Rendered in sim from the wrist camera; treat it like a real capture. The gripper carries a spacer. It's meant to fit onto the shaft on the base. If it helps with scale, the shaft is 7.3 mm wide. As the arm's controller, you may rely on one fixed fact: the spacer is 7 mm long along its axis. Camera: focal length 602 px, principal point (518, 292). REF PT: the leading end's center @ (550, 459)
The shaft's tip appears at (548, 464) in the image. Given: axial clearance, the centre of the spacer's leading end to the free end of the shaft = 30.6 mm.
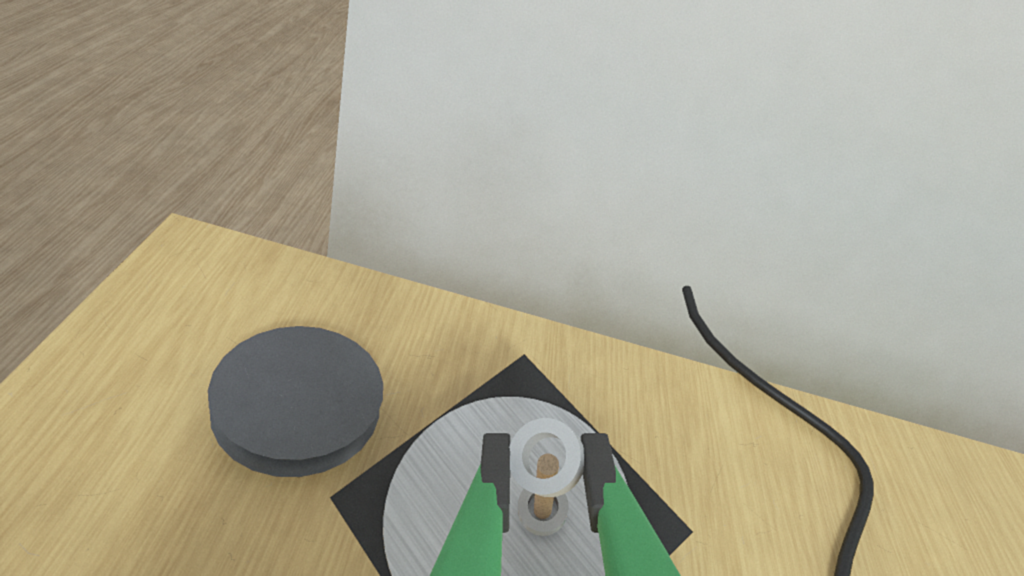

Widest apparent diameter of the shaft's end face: 22 px
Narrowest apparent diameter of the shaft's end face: 21 px
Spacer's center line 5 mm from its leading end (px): (545, 456)
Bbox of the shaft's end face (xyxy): [537, 453, 559, 475]
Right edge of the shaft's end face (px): (559, 465)
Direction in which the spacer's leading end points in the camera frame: [0.29, 0.40, 0.87]
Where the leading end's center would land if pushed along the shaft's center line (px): (546, 491)
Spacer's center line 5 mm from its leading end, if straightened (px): (550, 453)
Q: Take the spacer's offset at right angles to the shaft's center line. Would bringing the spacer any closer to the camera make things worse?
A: Yes
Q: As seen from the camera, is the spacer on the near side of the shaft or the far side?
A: near
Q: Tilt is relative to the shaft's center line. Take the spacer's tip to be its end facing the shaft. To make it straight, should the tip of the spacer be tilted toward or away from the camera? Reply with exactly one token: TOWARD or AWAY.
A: TOWARD
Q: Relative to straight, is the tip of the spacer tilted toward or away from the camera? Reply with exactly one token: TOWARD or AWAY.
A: AWAY
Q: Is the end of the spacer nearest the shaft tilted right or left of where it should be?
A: right
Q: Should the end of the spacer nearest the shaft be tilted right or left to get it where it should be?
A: left
